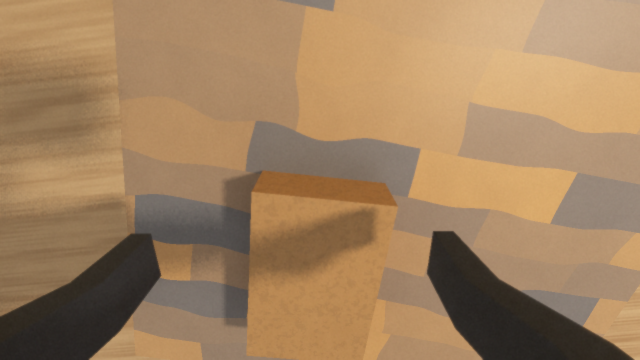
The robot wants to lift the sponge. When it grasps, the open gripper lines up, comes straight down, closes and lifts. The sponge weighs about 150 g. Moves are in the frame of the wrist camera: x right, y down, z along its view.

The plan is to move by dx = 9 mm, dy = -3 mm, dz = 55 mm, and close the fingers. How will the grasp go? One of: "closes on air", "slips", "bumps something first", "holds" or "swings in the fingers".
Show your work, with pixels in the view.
Open fingertips: (228, 223) and (409, 222)
Their height above the table: 6 mm
Way in: clear.
The fingers overlap it by 23 mm from their tips.
Width at the pads: 67 mm
Once gripped, the pads press on it about 5° from head-on.
Weight: about 150 g
Center of mass: (314, 271), 25 mm horizontally from the middle of where it's gripped
The pads can hold that.
Answer: holds
